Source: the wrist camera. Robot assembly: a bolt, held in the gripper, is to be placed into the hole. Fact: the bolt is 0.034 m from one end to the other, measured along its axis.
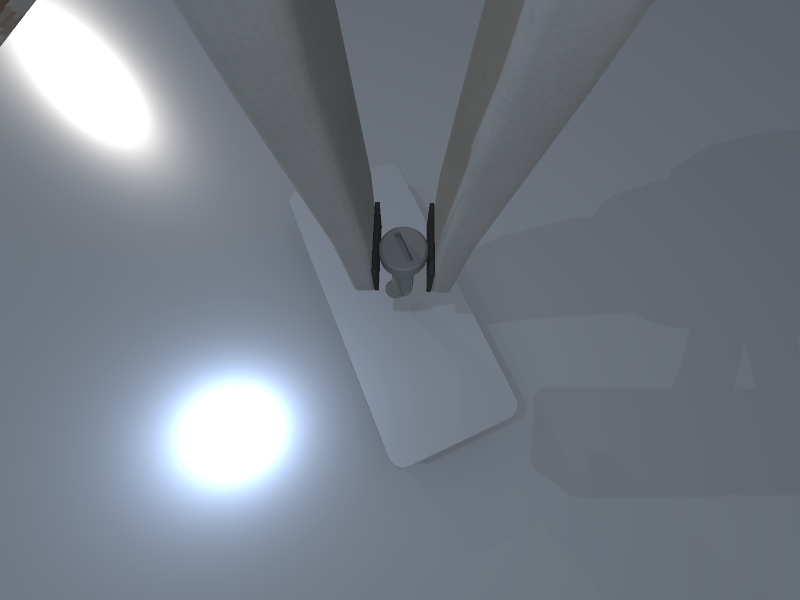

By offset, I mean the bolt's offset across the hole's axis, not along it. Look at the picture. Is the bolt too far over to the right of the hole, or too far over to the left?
right
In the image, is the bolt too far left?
No
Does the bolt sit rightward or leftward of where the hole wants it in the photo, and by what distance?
Rightward, 3 mm
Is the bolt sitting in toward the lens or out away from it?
in
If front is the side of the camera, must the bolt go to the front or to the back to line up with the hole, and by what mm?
To the back, 1 mm.
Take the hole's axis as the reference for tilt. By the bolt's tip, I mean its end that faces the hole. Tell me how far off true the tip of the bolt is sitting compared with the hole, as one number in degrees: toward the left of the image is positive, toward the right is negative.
-3°
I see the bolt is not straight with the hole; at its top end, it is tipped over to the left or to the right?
It is tipped to the left.
